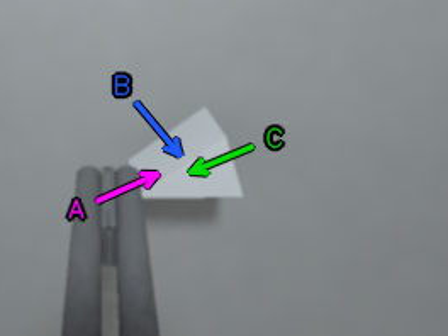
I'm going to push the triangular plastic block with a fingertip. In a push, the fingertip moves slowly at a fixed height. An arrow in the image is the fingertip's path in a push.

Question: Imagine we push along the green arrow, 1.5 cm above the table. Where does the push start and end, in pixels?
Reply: From (251, 146) to (191, 171)

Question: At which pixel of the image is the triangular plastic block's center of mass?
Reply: (191, 158)

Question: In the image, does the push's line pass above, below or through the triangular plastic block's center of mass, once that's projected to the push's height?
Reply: Below it

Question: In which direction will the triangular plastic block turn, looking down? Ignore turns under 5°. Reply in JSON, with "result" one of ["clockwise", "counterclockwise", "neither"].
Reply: {"result": "clockwise"}
